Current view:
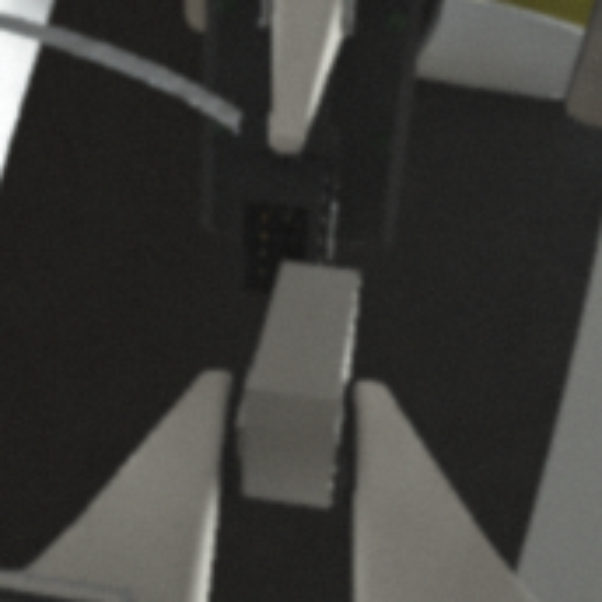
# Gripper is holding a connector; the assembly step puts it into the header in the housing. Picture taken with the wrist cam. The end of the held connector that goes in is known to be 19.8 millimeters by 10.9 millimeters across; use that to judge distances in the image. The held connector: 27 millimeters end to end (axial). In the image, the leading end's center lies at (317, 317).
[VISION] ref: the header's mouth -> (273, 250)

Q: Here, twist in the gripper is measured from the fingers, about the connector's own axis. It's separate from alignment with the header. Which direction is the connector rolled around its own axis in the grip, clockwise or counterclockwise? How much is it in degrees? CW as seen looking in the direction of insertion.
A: 0 degrees

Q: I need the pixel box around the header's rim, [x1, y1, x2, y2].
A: [241, 201, 309, 297]

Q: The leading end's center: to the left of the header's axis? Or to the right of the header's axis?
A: right

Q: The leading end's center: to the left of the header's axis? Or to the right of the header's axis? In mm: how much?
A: right, 8.3 mm

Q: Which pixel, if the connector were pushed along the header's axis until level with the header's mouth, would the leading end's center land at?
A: (327, 208)

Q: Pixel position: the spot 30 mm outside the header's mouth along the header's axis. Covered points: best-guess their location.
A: (254, 366)

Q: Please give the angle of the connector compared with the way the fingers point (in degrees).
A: 6 degrees

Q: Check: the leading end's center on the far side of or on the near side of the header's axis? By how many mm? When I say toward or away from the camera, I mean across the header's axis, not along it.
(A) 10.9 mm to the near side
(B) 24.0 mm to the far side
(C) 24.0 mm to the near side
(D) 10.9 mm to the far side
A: A

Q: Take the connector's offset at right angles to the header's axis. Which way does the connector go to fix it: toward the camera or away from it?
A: Away from the camera, 10.9 mm.

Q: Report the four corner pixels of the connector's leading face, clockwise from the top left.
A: (283, 259), (359, 270), (348, 369), (278, 359)

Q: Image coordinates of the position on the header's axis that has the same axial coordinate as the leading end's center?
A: (255, 361)

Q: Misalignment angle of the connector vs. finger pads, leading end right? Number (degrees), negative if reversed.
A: 6

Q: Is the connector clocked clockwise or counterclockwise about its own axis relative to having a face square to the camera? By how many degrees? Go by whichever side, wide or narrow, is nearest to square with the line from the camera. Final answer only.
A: counterclockwise, 5 degrees

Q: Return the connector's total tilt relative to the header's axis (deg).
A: 4 degrees
